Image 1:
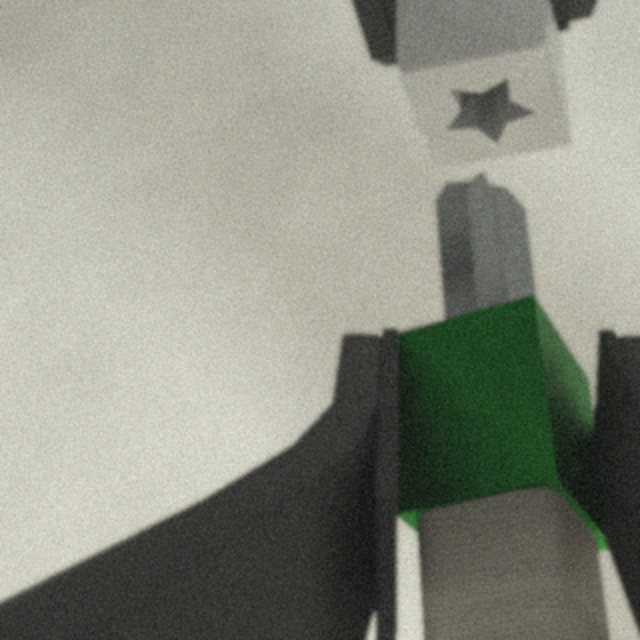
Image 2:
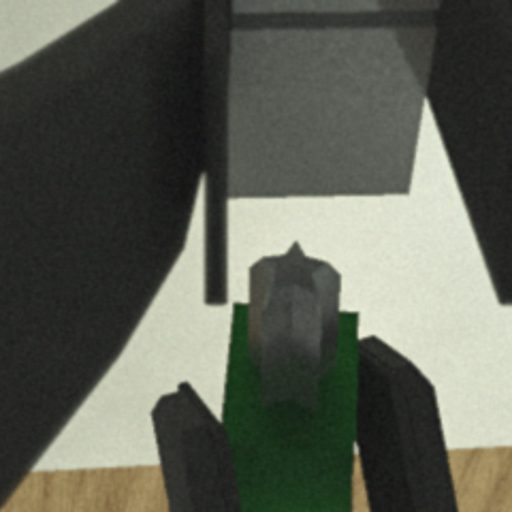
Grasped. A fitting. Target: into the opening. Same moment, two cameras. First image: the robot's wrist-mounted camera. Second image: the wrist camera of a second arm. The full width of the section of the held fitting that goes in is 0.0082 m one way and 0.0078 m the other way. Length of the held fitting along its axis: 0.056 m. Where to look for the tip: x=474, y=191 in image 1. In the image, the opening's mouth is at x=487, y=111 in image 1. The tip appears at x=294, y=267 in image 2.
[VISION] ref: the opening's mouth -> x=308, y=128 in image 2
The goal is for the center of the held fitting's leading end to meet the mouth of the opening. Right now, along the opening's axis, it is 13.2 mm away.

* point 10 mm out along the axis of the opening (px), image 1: x=491, y=189
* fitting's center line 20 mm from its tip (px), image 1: x=493, y=384
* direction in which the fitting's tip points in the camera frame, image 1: [-0.05, -0.84, 0.54]
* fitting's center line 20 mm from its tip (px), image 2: x=291, y=388
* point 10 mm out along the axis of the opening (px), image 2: x=301, y=207
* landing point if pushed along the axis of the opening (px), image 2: x=303, y=166
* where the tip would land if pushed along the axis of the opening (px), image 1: x=470, y=85

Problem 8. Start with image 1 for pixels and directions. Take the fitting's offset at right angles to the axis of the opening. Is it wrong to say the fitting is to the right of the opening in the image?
Yes

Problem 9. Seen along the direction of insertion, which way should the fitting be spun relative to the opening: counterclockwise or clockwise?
It should be spun clockwise.

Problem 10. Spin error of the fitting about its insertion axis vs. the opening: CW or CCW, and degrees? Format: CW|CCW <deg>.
CCW 8

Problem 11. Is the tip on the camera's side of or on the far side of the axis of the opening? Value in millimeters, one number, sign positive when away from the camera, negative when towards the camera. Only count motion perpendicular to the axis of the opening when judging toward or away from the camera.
-3.7

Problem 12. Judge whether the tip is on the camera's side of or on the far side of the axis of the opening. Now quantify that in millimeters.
3.7 mm to the camera's side

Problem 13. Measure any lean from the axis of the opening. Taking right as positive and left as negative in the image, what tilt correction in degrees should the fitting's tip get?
3°

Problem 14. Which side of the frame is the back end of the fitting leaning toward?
Right

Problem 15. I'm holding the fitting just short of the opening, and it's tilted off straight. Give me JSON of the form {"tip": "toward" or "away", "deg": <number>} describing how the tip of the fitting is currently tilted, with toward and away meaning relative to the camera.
{"tip": "toward", "deg": 2}

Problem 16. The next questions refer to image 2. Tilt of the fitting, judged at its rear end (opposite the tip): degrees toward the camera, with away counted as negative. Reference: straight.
-3°

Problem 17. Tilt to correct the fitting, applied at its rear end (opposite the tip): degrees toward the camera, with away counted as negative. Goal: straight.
3°
